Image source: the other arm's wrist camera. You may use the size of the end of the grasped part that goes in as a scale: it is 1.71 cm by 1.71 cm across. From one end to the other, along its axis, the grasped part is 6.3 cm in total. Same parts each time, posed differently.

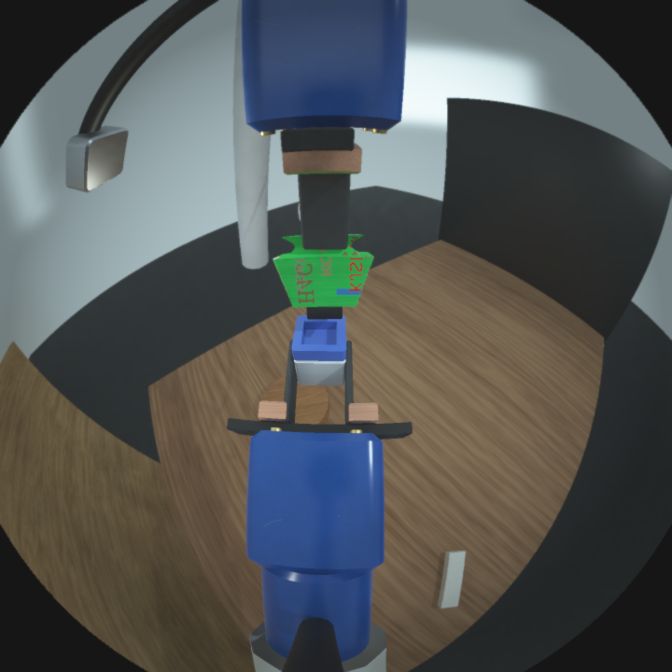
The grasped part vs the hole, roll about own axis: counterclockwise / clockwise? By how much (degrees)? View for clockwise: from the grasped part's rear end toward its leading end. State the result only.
0°

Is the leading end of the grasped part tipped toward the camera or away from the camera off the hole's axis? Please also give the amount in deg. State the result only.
toward, 20°

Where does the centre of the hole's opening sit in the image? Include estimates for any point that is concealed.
[320, 331]

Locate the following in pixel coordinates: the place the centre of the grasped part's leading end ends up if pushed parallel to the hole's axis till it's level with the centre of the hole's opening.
[325, 325]

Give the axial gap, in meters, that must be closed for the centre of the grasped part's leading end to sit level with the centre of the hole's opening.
0.0083 m

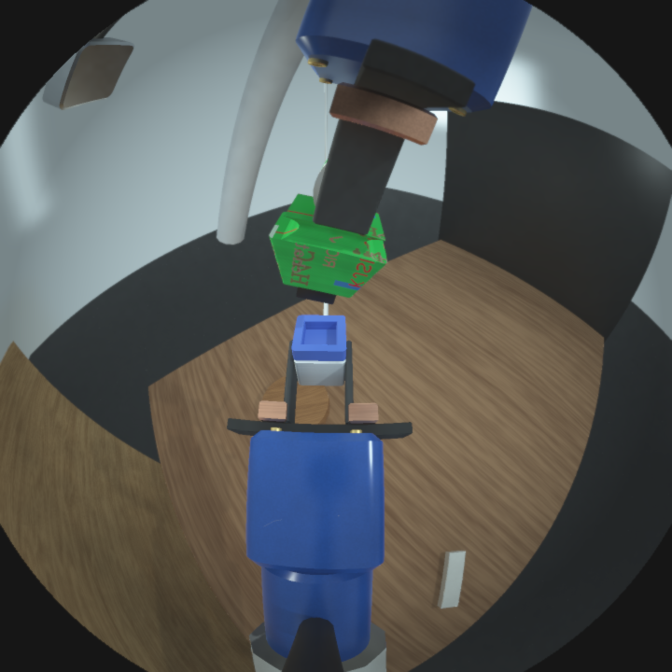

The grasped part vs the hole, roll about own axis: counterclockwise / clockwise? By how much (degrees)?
clockwise, 2°

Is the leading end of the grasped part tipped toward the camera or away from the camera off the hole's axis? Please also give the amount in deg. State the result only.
away, 9°

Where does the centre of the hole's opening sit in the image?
[320, 331]

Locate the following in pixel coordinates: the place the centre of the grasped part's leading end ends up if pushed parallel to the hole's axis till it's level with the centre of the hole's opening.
[318, 325]

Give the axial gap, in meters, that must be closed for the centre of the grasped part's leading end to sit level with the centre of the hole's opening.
0.0234 m

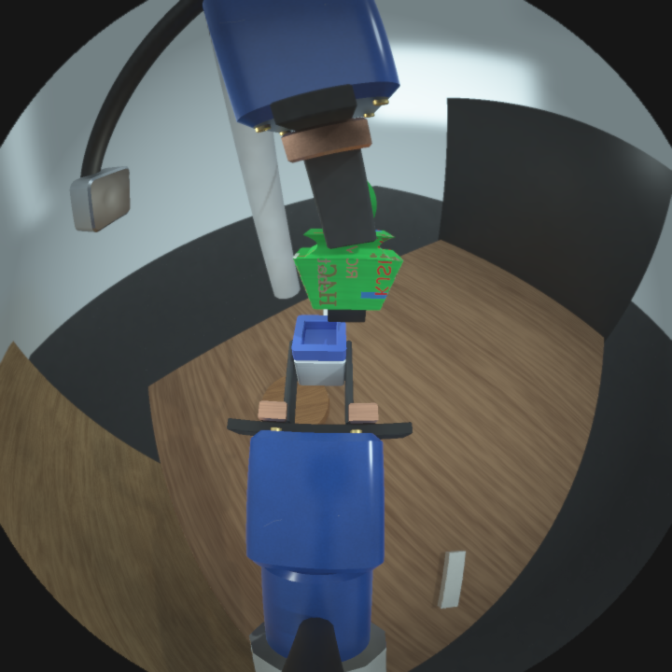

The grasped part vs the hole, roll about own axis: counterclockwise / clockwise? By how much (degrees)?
clockwise, 1°

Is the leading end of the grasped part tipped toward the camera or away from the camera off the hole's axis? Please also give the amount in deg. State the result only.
toward, 14°

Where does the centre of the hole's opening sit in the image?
[320, 331]

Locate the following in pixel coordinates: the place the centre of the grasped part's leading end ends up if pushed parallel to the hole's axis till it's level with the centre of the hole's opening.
[345, 332]

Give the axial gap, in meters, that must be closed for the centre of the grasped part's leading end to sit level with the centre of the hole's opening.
0.0123 m

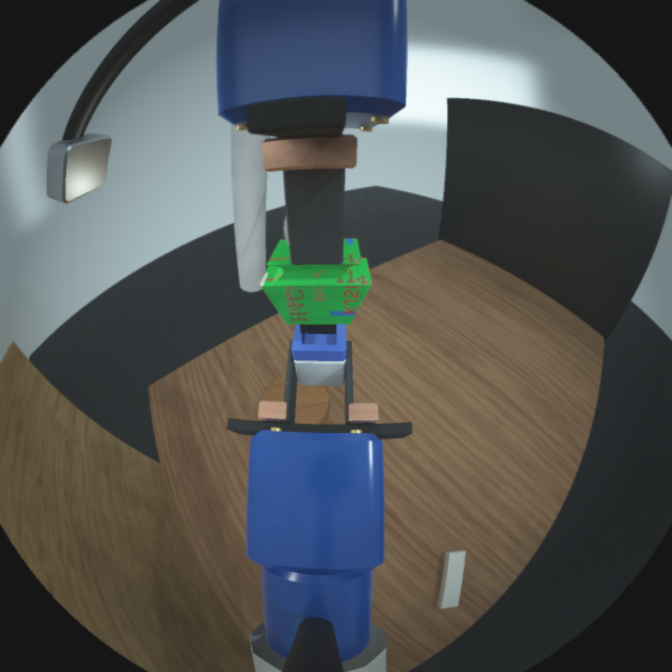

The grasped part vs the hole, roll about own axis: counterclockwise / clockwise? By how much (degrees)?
0°

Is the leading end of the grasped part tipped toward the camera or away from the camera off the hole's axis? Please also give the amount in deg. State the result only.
0°

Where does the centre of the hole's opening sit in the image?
[320, 331]

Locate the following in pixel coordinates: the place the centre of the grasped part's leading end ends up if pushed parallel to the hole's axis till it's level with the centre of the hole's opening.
[320, 331]

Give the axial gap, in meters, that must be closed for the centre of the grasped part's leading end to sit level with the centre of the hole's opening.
0.0063 m

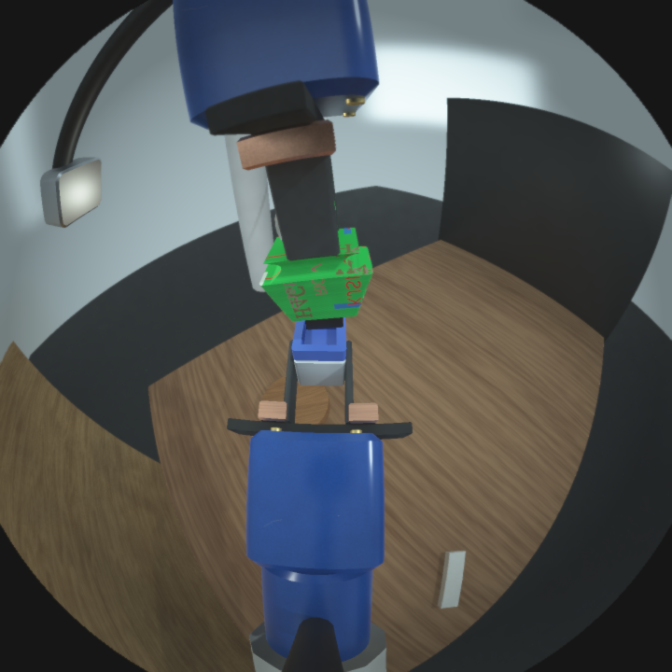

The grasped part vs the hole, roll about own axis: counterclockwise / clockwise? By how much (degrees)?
0°

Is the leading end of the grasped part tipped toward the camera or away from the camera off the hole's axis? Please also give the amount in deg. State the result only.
away, 1°

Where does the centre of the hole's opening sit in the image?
[320, 331]

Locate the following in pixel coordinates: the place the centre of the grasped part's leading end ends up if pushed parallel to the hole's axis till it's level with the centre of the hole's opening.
[326, 331]

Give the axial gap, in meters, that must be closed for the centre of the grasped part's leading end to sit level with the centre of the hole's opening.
0.0100 m

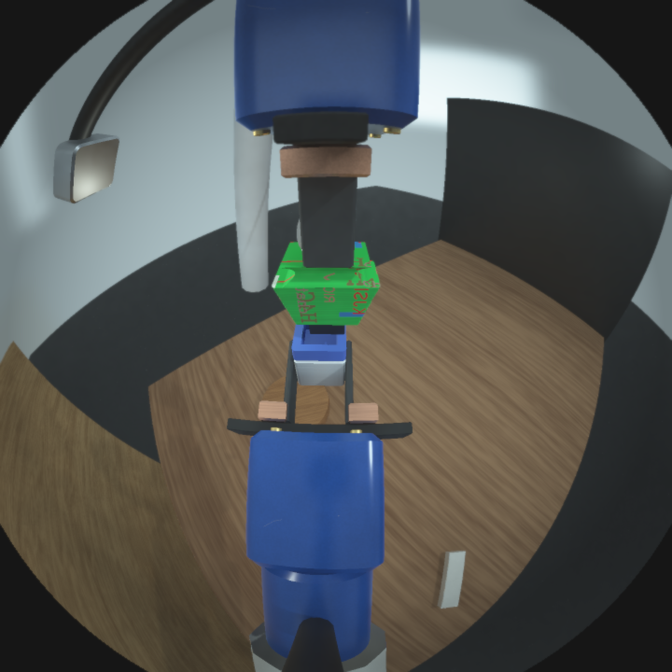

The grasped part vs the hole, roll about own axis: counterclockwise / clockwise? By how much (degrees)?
0°

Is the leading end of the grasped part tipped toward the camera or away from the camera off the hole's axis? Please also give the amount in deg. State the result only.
0°

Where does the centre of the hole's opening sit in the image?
[320, 331]

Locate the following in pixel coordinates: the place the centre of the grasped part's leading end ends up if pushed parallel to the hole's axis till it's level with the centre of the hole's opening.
[327, 328]

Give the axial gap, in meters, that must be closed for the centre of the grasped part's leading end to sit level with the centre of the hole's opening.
0.0037 m

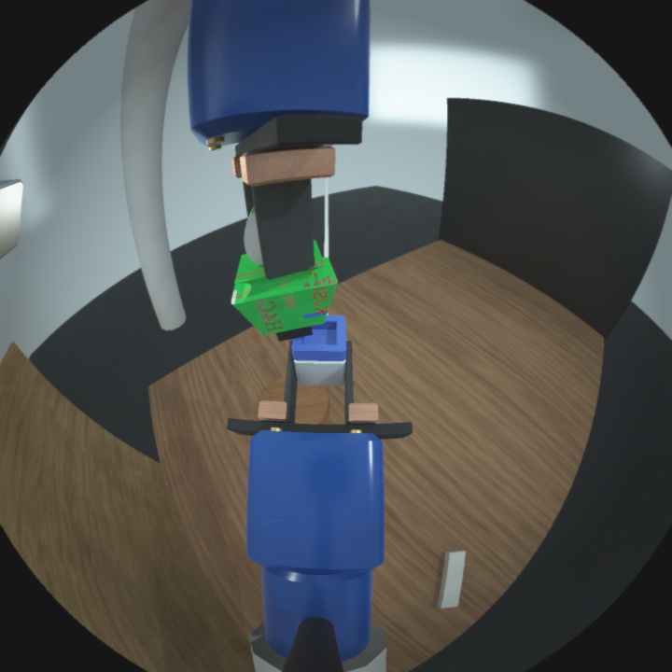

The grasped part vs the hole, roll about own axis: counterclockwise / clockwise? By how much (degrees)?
counterclockwise, 12°

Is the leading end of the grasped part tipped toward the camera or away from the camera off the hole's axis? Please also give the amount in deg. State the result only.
away, 1°

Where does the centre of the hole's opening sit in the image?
[320, 331]

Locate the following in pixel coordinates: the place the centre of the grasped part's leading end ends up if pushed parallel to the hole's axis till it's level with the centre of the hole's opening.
[295, 331]

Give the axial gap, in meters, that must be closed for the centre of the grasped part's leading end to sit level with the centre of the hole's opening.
0.0032 m

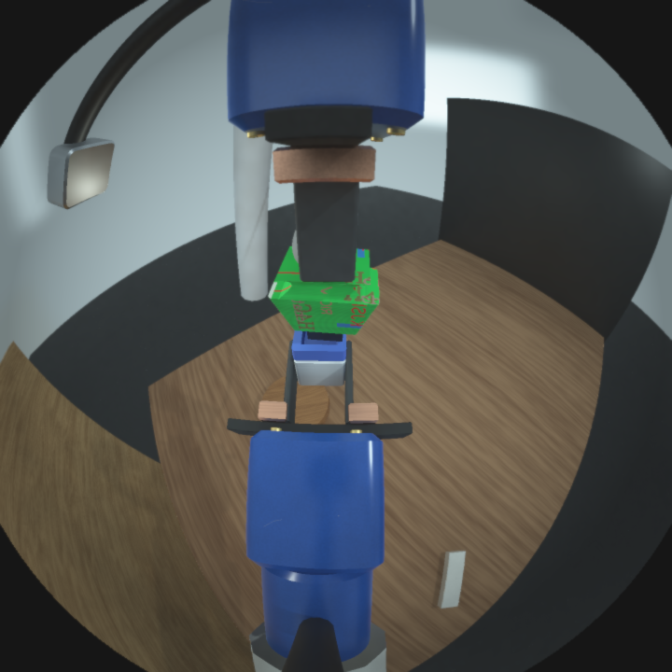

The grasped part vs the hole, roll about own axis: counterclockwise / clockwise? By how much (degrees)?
clockwise, 4°

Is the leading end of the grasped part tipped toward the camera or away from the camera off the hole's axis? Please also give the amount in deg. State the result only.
away, 7°

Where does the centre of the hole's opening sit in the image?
[320, 331]

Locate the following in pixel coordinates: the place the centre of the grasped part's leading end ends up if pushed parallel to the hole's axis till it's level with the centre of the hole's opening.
[326, 331]

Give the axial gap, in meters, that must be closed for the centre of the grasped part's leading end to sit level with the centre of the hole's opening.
0.0027 m
